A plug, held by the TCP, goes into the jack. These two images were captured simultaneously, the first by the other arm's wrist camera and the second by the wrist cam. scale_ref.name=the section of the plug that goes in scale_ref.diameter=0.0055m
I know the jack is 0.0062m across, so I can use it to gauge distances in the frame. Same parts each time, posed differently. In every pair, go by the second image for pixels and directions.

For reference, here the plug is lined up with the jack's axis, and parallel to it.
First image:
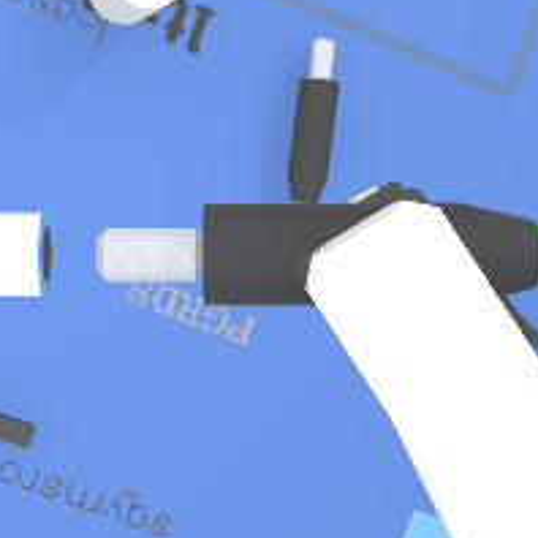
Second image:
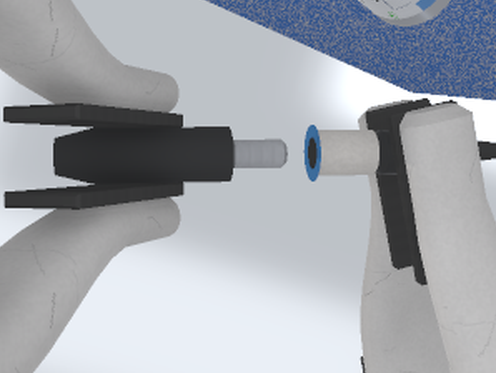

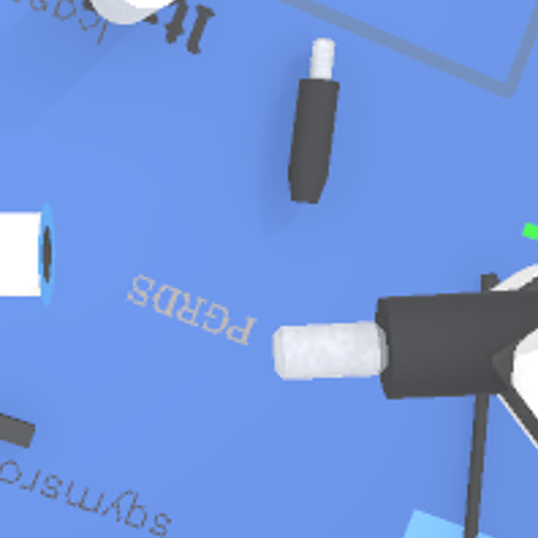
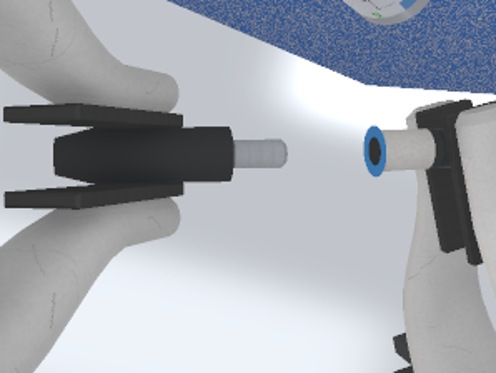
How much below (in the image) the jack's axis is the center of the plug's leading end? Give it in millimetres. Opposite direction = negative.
-0.4
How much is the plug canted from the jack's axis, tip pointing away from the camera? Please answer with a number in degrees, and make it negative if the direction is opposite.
-3
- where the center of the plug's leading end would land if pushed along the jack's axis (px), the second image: (397, 148)
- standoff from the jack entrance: 23.8 mm

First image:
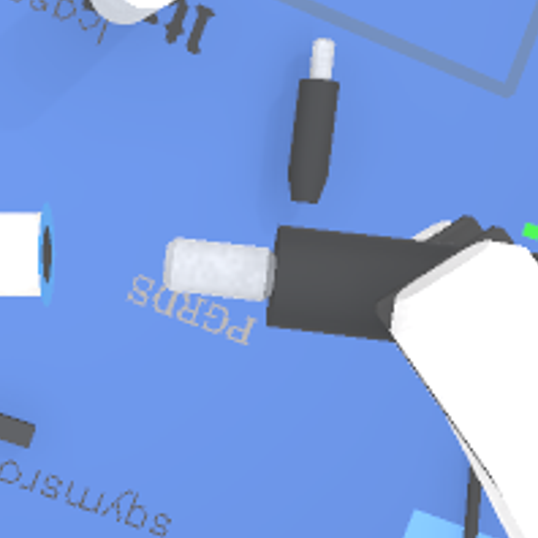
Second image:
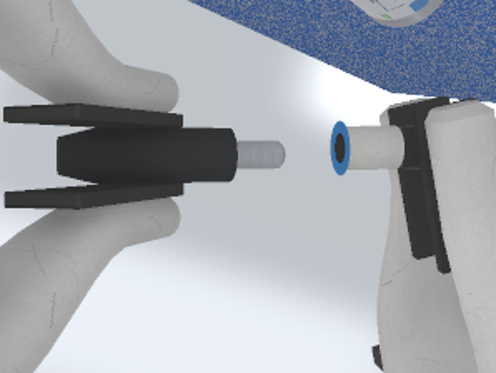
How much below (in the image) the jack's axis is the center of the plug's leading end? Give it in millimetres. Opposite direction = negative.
1.1
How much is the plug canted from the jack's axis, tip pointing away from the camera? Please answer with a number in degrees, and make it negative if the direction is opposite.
7
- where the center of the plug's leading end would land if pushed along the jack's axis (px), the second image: (341, 153)
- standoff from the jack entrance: 12.6 mm

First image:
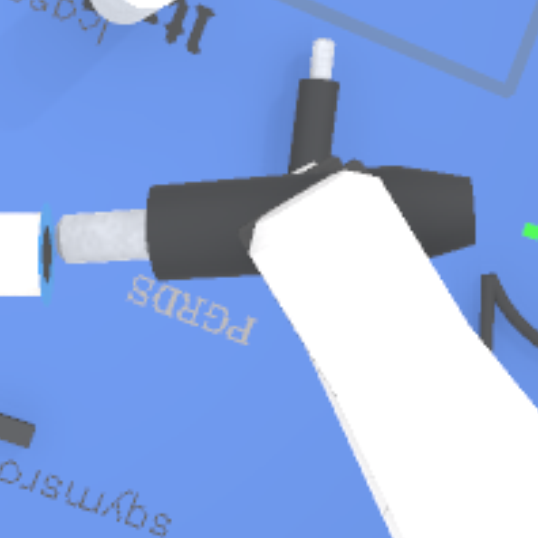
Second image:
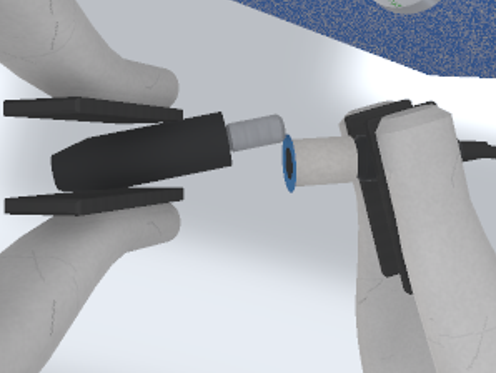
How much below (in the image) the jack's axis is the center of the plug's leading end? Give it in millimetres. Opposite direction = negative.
-6.8
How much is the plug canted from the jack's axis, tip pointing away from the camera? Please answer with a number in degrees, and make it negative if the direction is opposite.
-5
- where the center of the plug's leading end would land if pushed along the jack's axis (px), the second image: (285, 127)
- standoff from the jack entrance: 0.4 mm
